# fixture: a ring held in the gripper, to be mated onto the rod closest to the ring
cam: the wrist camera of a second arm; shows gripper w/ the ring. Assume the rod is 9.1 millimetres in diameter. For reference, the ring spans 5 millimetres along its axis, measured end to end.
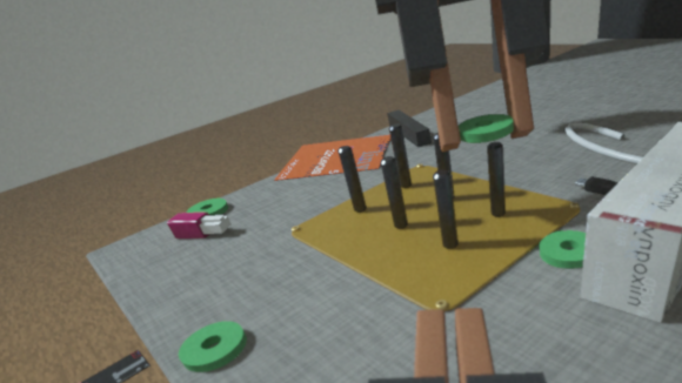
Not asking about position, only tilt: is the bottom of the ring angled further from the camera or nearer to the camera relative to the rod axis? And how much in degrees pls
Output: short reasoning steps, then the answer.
If it were straight, the ring would be seen about 72° from end-on
It's seen about 71° from end-on
Its upper end leans 72 - 71 = 1° nearer to the camera, so its bottom points further from the camera
=> 1° further
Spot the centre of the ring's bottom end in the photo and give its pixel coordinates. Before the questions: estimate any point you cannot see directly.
[485, 132]
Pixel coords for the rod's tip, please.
[494, 143]
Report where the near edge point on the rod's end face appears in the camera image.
[495, 145]
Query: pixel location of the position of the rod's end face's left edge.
[488, 144]
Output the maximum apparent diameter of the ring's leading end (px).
56
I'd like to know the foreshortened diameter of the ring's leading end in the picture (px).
19
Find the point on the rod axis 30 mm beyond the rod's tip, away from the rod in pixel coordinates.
[491, 83]
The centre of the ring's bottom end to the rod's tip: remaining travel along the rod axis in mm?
7.3 mm
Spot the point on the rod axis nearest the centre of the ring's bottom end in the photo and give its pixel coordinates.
[494, 130]
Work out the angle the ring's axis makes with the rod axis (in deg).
2
